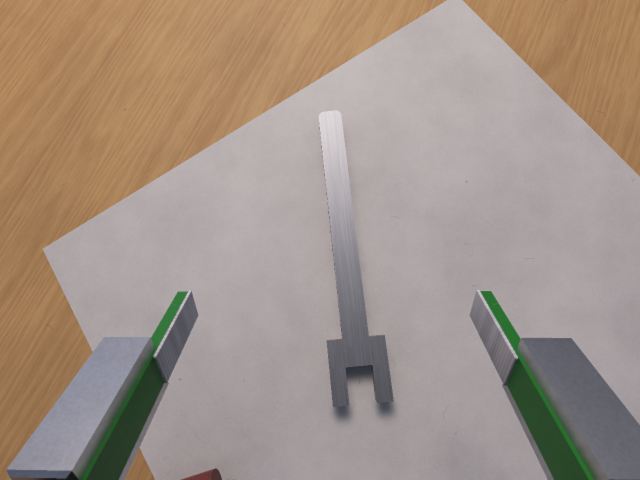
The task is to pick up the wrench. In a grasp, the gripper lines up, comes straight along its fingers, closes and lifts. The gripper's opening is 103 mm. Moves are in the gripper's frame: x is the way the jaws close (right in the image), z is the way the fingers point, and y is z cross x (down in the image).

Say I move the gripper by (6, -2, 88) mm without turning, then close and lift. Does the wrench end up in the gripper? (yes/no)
no

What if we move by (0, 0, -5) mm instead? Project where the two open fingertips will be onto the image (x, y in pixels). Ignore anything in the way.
(190, 313) and (478, 313)

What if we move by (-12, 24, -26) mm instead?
(149, 404) and (448, 407)

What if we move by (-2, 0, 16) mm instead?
(204, 277) and (455, 276)

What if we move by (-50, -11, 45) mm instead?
(117, 221) and (334, 219)

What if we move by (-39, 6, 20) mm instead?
(127, 282) and (361, 281)

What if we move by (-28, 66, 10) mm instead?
(176, 388) and (380, 389)
